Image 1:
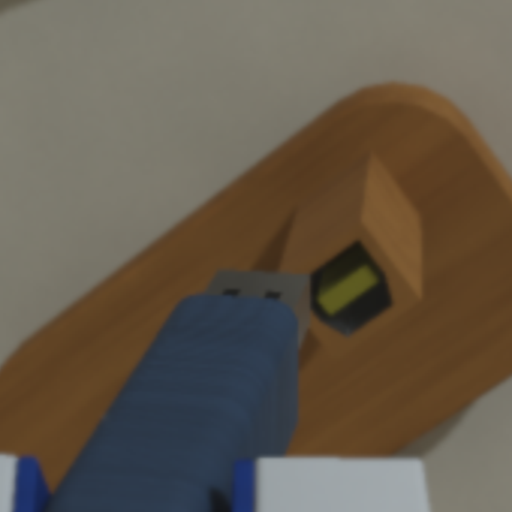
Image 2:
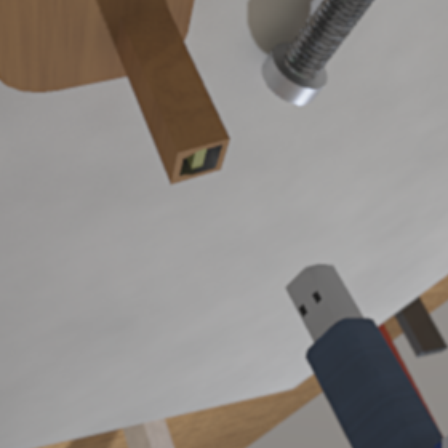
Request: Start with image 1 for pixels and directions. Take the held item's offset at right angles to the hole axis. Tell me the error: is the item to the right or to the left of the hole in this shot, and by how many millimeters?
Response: To the left, 7.3 millimeters
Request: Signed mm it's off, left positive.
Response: 7.3 mm
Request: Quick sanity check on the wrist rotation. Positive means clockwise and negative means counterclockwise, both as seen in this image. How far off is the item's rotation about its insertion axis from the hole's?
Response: 38°
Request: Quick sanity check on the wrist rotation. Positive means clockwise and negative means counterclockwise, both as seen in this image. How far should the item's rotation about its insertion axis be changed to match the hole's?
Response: -38°
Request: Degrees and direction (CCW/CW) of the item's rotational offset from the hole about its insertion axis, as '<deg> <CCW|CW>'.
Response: 38 CW
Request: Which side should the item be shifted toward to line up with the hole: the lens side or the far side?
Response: the far side
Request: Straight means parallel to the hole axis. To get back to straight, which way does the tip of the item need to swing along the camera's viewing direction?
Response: Away from the camera
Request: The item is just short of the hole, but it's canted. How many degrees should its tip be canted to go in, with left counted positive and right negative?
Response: +5°
